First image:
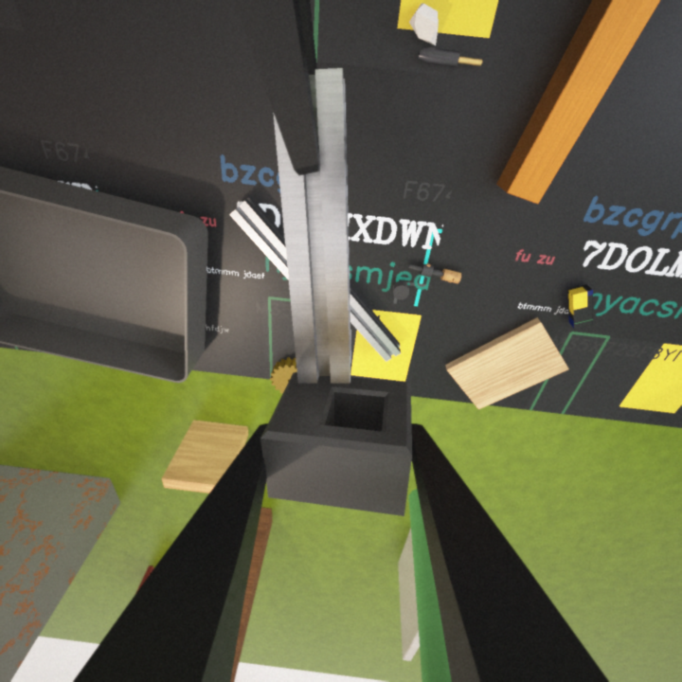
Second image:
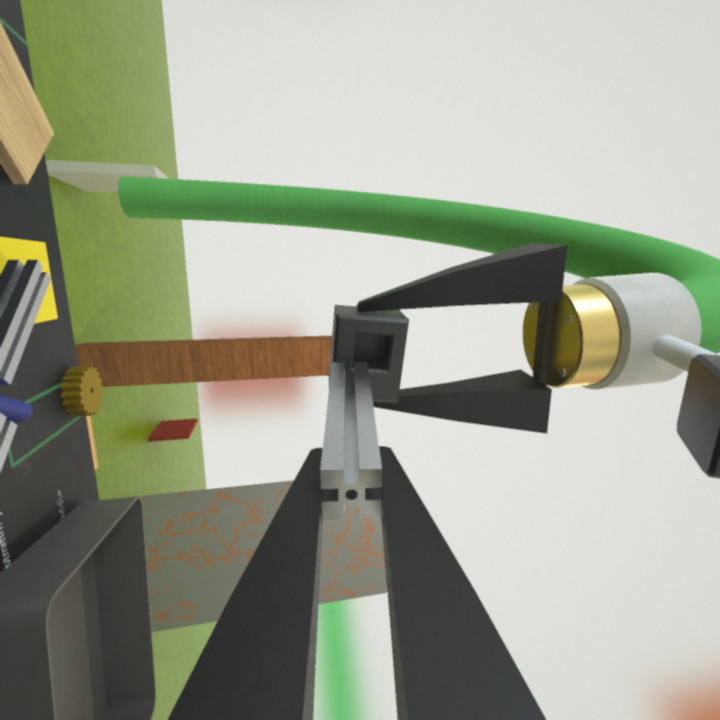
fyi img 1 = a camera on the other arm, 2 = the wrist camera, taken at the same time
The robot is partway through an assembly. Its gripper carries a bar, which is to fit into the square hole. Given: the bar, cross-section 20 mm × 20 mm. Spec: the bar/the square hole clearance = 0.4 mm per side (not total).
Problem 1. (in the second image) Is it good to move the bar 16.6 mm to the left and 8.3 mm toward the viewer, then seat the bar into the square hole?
Not yet. That move goes the wrong way. Swing the bar's rear end 4° to the right, pivoting on its tip. Turn it 6° clockwise, as seen from its rear end. Shift the bar 16.6 mm to the right and 8.3 mm toward the viewer. Then guide it straight in.
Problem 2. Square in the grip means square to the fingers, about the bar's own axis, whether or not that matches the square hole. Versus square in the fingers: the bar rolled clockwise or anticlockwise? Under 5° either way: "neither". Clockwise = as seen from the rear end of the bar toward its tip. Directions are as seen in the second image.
neither
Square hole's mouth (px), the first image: (356, 407)
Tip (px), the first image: (326, 370)
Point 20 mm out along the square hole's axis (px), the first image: (357, 363)
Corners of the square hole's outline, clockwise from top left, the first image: (334, 389), (385, 394), (381, 428), (324, 422)
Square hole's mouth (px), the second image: (371, 353)
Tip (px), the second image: (349, 378)
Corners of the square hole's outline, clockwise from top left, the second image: (355, 334), (391, 336), (387, 370), (352, 368)
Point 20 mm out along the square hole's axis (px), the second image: (376, 363)
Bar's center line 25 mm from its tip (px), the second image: (350, 397)
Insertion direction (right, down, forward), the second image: [-0.10, -0.31, 0.95]
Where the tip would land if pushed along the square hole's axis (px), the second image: (348, 374)
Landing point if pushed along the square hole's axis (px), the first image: (326, 385)
